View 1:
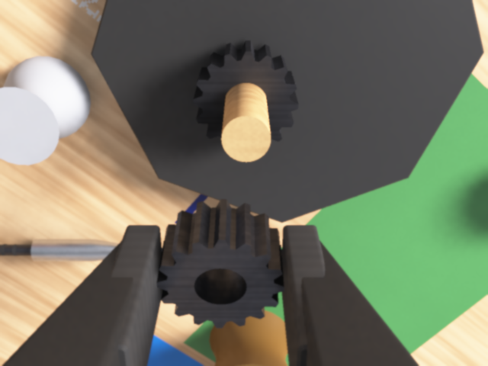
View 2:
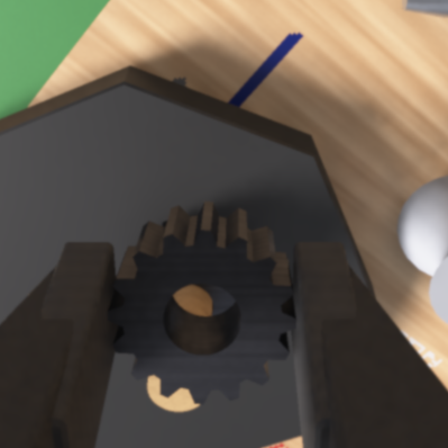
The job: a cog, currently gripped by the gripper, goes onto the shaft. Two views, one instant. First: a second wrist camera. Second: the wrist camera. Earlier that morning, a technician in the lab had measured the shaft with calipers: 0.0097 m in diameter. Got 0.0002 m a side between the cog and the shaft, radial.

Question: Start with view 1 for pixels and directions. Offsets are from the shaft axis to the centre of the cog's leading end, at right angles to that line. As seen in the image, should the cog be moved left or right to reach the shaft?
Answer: Right
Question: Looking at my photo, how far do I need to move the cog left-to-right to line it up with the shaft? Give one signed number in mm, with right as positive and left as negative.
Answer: +4.1 mm
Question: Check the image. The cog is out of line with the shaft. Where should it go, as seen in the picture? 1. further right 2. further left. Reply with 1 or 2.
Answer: 1
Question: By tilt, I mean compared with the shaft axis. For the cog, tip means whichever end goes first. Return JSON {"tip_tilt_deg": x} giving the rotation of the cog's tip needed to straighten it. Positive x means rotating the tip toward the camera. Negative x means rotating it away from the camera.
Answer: {"tip_tilt_deg": -10}
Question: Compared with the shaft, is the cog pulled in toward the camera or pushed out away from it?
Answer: Pushed out
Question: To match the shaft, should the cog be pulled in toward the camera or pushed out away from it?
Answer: Pulled in
